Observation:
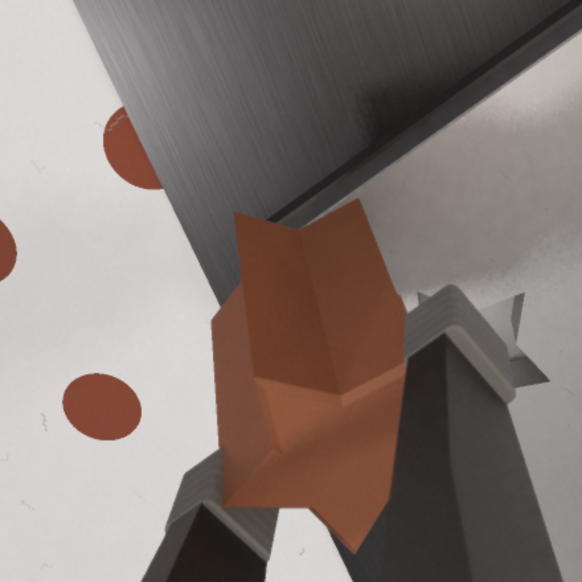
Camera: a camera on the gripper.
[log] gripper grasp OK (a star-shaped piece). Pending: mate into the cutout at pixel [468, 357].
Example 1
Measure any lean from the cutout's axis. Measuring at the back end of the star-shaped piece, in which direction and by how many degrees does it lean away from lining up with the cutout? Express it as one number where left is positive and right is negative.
-11.6°
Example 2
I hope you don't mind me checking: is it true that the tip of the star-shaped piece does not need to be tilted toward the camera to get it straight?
Yes
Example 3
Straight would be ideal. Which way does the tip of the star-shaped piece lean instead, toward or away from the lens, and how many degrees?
Toward the lens, 4.3°
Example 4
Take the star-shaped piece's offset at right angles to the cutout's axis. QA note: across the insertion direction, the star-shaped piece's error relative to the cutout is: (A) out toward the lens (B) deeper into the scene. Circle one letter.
A
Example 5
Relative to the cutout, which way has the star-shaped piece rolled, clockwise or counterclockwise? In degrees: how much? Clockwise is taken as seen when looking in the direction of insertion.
Counterclockwise, 2.5°
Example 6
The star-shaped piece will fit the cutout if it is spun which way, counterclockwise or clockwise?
clockwise
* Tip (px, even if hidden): [303, 278]
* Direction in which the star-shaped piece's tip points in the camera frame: [-0.20, -0.53, 0.83]
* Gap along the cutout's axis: 2.3 cm
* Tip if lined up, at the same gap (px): [474, 405]
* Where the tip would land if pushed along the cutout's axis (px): [313, 238]
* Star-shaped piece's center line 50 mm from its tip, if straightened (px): [274, 400]
